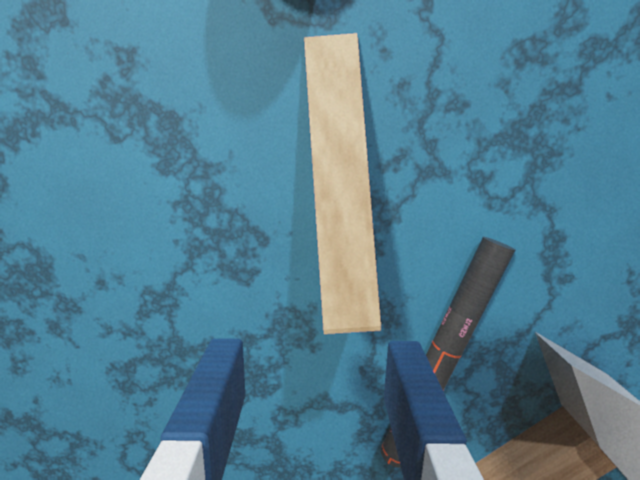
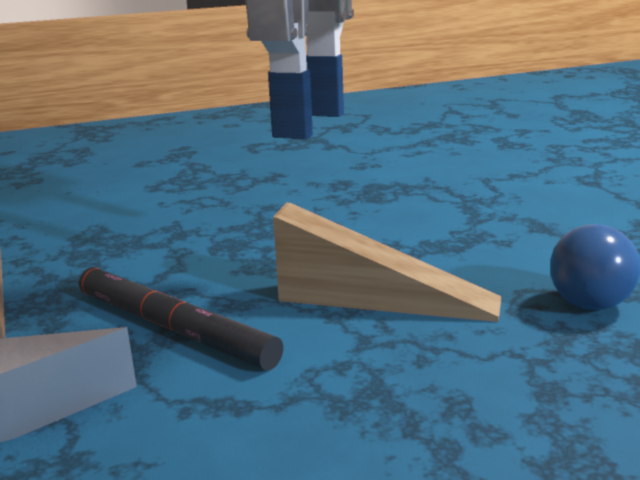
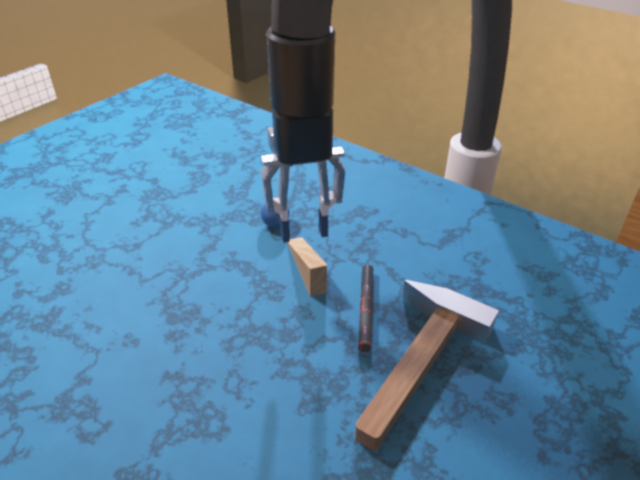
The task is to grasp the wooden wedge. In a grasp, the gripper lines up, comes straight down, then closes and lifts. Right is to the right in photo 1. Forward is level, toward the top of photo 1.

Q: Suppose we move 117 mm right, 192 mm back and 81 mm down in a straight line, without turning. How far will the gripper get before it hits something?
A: About 208 mm
